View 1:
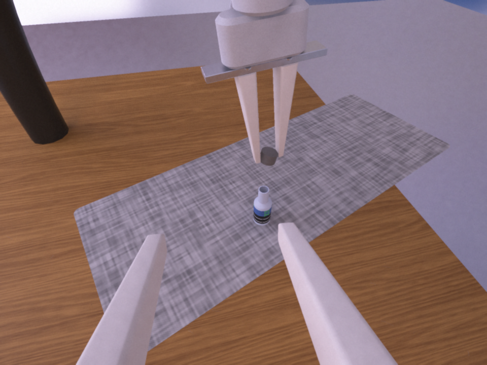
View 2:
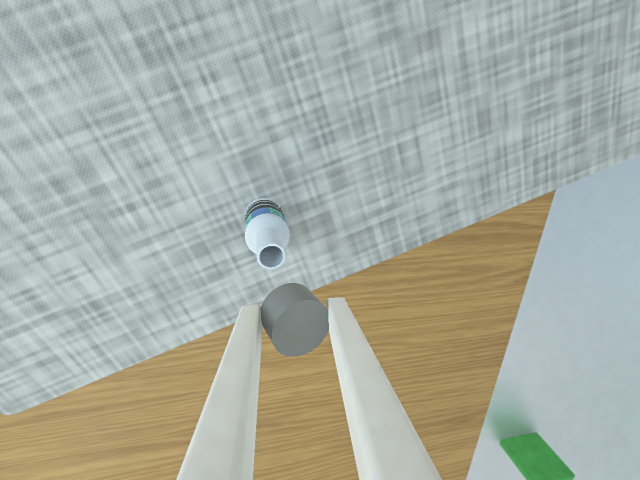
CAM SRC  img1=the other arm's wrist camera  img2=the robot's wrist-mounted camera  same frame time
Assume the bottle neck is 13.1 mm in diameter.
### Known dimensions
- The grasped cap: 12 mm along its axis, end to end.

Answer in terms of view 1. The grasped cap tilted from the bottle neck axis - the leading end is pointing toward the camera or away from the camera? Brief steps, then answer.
Leading end at (266, 160)
10 mm back along its center line: (269, 153)
If it were straight, that would be at (267, 153)
The difference has a component of 0.8 px away from the camera
At about 0.6 px/mm, that's 0.8 / 0.6 = 1.3 mm
Its tail end leans asin(1.3 / 10) = 7° that way, so its leading end points toward the camera
=> toward

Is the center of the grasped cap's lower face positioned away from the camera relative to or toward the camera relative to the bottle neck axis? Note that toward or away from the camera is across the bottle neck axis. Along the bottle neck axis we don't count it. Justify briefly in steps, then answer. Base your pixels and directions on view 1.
View 1: leading end at (266, 160), bottle neck at (263, 189)
View 2: leading end at (287, 308), bottle neck at (271, 256)
Let g be the gap along the axis, d the offset away from view 1's camera, and s the offset to the right in view 1
s ≈ 1.0 mm
In view 1 it looks 31.9 mm out along the axis: 0.67 g + 0.74 d = 31.9
In view 2 it looks 17.6 mm out along the axis: 0.43 g - 0.8 d + 0.42 s = 17.6
Solving: g = 44.8 mm, d = 2.6 mm
=> away

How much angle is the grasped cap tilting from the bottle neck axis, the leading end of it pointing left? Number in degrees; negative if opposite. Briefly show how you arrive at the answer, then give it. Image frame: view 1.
Leading end at (266, 160)
10 mm back along its center line: (269, 153)
If it were straight, that would be at (267, 153)
The difference has a component of 2.0 px right
At about 0.93 px/mm, that's 2.0 / 0.93 = 2.2 mm
Its tail end leans asin(2.2 / 10) = 13° that way, so its leading end points left
=> 13

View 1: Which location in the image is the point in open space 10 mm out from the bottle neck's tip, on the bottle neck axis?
(264, 183)

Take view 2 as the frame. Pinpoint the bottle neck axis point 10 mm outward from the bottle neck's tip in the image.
(273, 266)

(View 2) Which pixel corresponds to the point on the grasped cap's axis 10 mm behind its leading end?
(299, 325)

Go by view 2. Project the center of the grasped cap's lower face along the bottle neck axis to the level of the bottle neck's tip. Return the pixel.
(275, 252)

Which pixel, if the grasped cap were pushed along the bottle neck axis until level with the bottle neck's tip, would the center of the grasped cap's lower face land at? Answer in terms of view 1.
(264, 187)

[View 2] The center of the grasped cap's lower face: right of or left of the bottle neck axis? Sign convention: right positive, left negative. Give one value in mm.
2.1

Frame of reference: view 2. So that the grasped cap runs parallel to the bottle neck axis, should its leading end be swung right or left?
right

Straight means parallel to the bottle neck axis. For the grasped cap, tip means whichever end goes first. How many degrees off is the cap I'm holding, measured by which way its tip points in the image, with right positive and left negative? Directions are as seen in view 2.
-14°
